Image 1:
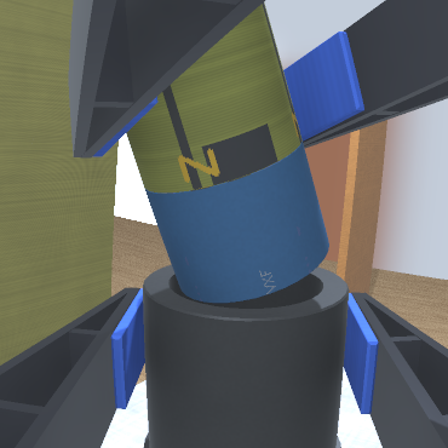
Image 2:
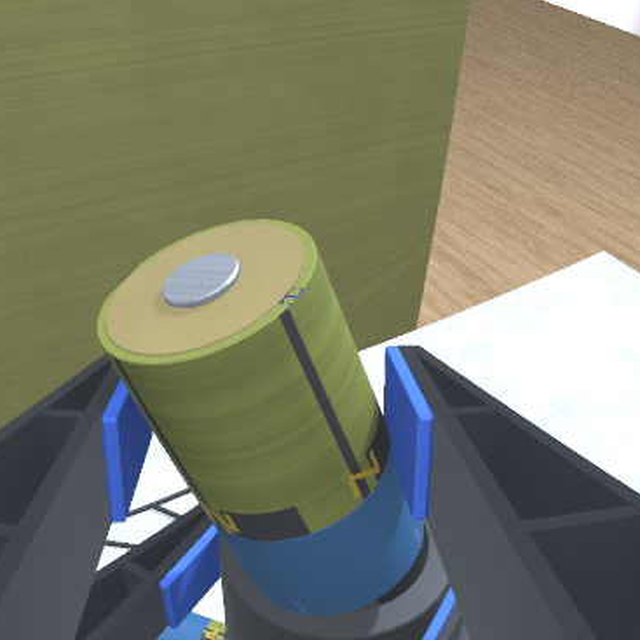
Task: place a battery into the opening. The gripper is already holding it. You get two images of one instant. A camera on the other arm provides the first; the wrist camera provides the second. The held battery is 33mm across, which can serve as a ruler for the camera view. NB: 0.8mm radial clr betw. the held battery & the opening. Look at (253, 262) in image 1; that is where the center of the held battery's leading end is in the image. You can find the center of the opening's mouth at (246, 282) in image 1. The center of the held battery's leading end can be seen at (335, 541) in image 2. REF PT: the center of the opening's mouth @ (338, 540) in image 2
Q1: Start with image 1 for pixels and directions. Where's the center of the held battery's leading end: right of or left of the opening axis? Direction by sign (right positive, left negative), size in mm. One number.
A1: 1.6

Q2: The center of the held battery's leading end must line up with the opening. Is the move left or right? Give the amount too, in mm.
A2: Left, 1.6 mm

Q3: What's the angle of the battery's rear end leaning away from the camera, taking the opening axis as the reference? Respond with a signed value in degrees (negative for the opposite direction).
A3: -10

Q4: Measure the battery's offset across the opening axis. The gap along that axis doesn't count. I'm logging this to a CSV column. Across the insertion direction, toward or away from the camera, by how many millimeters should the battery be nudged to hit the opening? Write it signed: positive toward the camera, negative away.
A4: -4.9

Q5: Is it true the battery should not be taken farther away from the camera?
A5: No

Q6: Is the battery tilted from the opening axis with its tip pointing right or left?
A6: Right

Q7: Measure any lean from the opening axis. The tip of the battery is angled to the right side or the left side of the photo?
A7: It is angled to the right side.
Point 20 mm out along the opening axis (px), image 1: (247, 194)
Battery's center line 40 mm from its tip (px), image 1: (198, 80)
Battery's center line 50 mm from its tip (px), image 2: (231, 342)
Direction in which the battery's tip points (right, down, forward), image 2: [0.33, 0.88, 0.35]
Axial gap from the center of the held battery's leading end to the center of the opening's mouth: 6.1 mm
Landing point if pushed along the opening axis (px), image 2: (334, 560)
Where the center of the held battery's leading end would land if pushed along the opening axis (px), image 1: (253, 289)

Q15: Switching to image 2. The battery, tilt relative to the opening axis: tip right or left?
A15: Right

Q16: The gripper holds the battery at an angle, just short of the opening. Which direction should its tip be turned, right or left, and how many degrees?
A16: Left, 20 degrees
